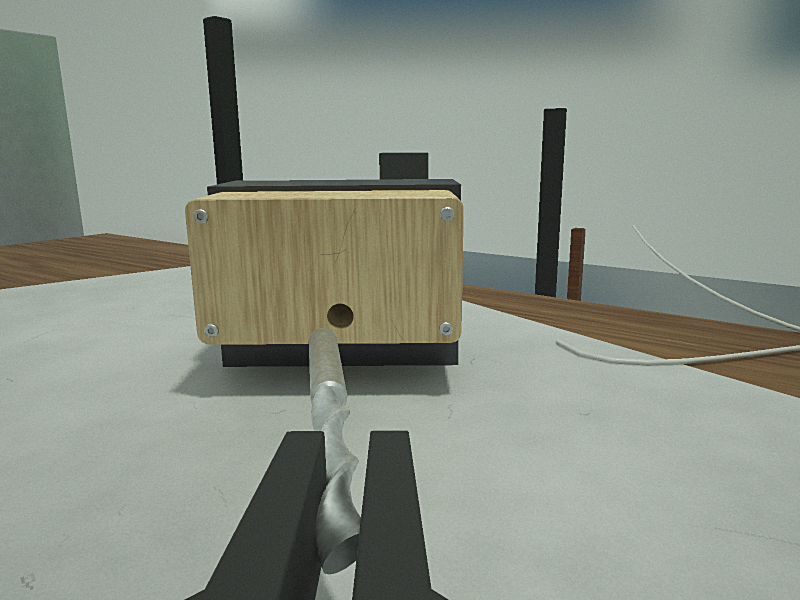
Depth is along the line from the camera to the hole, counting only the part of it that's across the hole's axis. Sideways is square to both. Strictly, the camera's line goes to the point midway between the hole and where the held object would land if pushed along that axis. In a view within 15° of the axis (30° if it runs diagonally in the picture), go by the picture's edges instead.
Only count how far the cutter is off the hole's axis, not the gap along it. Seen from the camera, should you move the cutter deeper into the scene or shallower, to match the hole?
Deeper
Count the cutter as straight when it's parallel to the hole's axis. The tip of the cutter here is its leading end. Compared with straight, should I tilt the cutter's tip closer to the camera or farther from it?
Closer to the camera.
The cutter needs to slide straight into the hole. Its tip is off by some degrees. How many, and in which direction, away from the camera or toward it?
4 degrees, away from the camera.
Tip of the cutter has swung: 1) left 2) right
1
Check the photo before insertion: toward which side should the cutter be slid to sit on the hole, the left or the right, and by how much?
The right, 2.4 mm
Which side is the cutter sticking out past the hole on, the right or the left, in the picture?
left
